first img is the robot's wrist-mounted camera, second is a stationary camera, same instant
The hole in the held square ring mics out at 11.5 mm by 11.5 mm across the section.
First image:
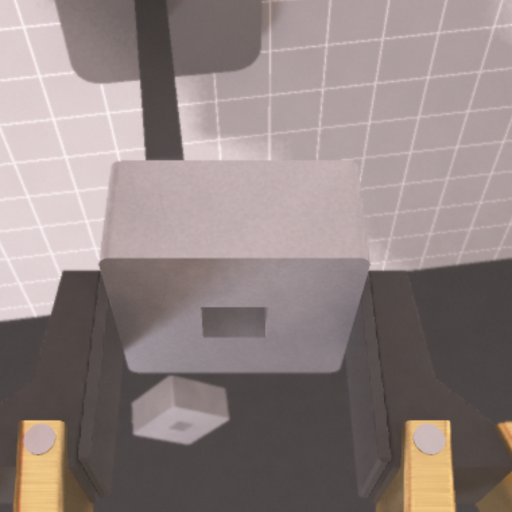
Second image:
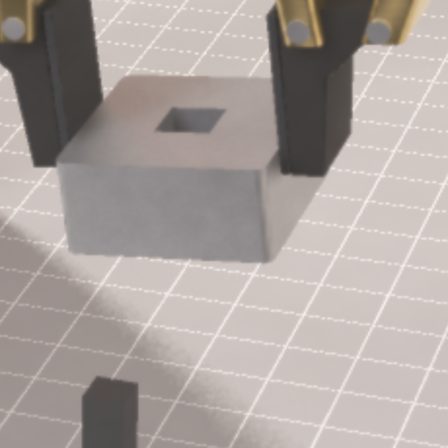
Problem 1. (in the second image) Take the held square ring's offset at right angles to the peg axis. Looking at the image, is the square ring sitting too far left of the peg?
No
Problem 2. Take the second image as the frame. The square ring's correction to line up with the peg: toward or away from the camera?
Toward
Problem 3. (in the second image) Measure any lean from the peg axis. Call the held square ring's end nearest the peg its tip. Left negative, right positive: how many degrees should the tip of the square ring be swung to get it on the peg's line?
-7.5°
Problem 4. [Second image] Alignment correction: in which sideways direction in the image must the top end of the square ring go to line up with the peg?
Right
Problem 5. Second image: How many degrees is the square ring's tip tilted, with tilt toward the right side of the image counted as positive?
7.5°
